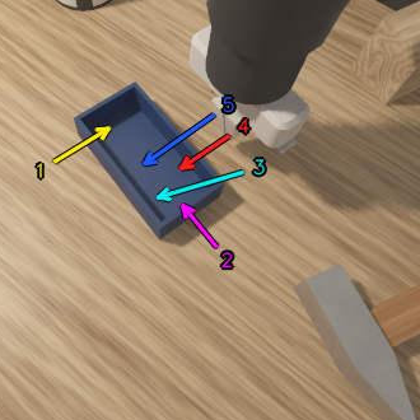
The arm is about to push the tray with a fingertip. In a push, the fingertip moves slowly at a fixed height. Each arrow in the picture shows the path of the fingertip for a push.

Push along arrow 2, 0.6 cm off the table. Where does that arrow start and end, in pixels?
From (216, 246) to (183, 206)

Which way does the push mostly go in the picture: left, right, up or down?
up

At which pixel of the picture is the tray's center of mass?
(146, 159)

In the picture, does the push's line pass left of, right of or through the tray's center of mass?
Through it

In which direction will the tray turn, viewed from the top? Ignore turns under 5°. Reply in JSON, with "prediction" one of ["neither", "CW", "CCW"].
{"prediction": "neither"}
